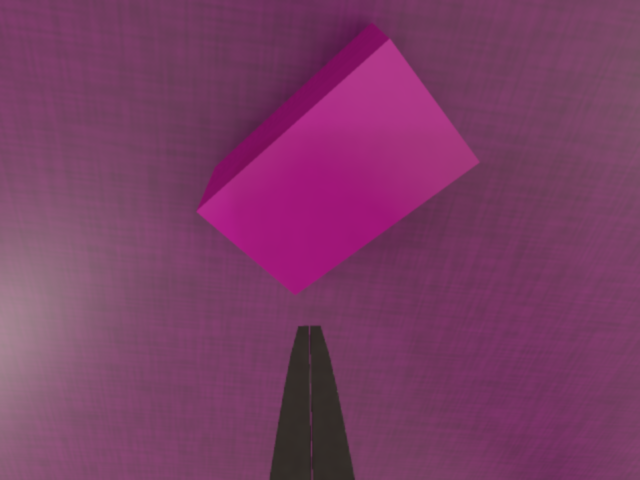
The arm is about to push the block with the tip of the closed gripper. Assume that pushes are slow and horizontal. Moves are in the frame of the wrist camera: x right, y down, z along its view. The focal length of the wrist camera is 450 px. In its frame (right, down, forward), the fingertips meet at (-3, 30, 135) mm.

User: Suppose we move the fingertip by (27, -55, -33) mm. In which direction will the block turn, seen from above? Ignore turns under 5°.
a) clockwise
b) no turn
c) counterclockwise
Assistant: c
